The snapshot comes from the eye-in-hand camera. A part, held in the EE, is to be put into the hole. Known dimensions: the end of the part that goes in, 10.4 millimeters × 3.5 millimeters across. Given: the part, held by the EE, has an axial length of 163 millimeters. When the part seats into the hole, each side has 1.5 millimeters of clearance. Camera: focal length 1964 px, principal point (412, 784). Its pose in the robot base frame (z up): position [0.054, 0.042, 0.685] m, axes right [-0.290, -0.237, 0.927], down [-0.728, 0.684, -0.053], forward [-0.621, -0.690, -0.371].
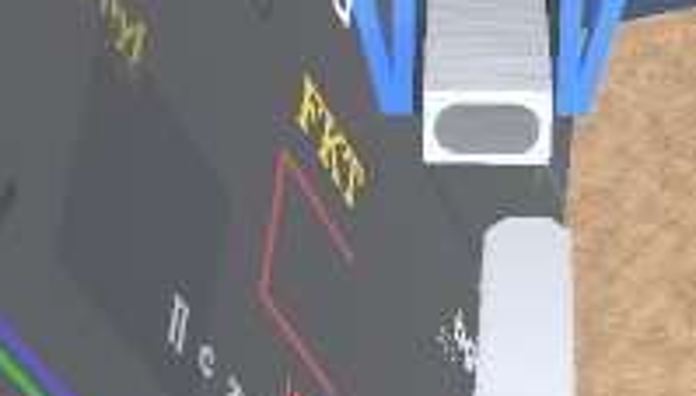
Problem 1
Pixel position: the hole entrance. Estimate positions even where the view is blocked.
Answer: (487, 129)

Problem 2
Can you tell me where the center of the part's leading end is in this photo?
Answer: (528, 225)

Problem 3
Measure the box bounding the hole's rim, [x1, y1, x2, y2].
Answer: [434, 103, 539, 154]

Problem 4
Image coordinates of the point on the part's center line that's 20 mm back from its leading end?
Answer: (526, 299)

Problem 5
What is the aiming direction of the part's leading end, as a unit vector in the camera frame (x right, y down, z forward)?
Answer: [0.05, -0.64, 0.77]

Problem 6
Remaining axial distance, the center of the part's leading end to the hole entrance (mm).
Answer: 19.4 mm

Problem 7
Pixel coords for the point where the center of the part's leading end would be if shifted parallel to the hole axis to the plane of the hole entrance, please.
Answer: (525, 158)

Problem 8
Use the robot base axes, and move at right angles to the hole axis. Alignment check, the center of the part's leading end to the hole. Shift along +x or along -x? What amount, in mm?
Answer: 5.1 mm +x

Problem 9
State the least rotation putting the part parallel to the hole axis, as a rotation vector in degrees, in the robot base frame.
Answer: [1, 0, 2]

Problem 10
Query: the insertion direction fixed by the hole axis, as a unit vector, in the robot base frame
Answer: [0.00, -0.97, -0.22]

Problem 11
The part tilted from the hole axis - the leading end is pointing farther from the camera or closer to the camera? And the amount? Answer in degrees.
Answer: 1° farther

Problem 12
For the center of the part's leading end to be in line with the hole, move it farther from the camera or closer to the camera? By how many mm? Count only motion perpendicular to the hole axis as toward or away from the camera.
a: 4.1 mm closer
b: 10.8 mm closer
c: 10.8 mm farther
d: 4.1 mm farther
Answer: a

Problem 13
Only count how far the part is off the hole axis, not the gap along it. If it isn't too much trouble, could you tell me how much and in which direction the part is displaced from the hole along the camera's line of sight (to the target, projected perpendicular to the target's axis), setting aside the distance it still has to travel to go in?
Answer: 4.1 mm away from the camera

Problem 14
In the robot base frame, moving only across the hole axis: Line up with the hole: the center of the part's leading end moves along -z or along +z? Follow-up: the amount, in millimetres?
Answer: 3.5 mm -z

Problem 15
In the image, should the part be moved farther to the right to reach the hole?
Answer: No

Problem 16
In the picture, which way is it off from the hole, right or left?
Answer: right

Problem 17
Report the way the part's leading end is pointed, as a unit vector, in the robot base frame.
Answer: [-0.03, -0.98, -0.20]

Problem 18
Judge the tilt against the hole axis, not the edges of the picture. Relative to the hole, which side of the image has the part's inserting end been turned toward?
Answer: Right
